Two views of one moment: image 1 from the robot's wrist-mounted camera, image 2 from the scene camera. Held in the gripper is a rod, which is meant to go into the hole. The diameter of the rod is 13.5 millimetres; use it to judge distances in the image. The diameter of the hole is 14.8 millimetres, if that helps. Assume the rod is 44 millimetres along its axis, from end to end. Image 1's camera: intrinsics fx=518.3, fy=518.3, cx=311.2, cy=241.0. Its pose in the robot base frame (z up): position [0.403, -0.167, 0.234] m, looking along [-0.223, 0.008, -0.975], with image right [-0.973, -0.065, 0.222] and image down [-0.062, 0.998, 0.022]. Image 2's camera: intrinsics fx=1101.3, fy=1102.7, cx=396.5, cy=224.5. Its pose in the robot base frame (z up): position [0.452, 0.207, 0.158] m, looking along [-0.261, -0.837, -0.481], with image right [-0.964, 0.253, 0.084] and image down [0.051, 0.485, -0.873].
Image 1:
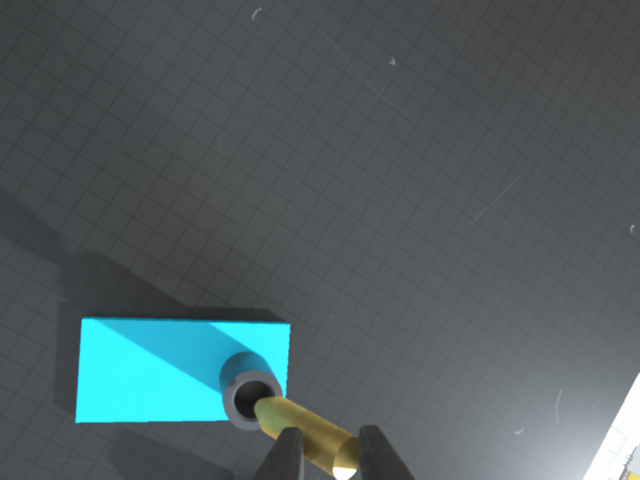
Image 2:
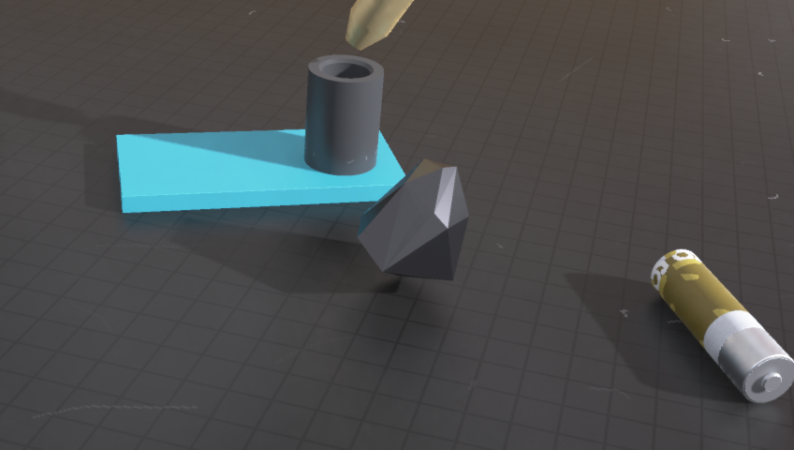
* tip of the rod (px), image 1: (260, 406)
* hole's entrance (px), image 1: (253, 400)
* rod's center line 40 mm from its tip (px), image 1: (339, 452)
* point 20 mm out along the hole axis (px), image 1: (260, 418)
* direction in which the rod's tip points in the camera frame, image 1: [-0.69, -0.14, 0.72]
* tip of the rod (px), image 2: (353, 43)
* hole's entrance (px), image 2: (346, 68)
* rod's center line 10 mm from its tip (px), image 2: (372, 17)
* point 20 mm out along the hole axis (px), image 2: (350, 4)
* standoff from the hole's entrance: 7.8 mm
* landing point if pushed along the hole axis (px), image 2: (351, 67)
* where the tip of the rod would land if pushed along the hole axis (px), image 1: (258, 399)
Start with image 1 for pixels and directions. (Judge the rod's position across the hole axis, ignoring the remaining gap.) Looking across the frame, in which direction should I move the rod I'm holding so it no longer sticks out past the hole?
To the left.
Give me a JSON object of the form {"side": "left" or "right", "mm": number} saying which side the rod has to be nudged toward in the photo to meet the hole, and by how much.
{"side": "left", "mm": 1.7}
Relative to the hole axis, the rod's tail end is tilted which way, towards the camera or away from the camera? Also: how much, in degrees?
away, 18 degrees
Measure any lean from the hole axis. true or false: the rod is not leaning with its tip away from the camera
true
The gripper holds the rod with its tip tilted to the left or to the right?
The tip is tilted to the left.
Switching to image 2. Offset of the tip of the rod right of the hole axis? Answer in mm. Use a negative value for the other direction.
1.7
